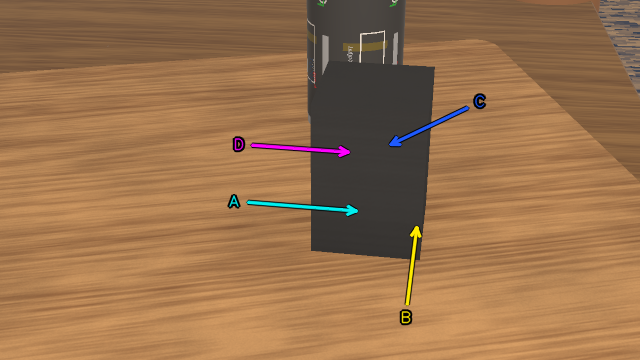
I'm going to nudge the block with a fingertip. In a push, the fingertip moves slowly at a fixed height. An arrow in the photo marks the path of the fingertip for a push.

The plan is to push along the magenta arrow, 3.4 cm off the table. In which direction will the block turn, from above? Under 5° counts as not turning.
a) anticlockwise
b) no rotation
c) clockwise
c
